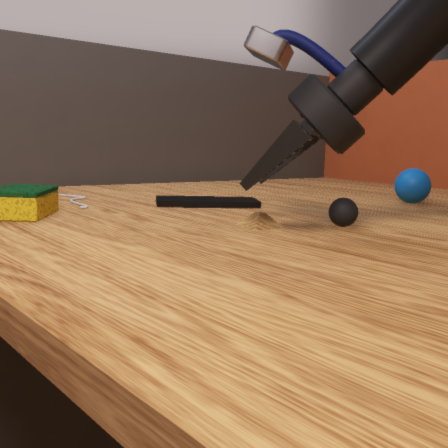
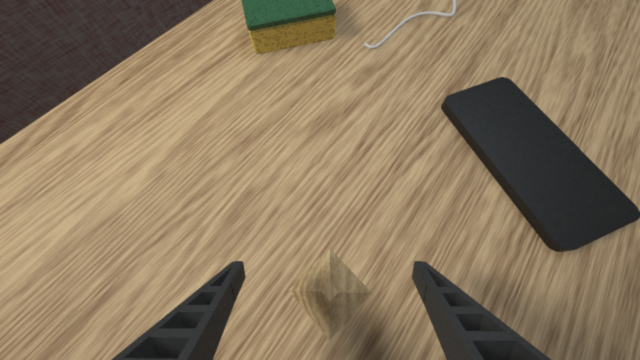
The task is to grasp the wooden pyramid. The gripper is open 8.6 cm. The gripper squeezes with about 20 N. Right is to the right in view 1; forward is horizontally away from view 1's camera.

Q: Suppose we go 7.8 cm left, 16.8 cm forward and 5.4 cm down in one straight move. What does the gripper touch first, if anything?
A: The phone
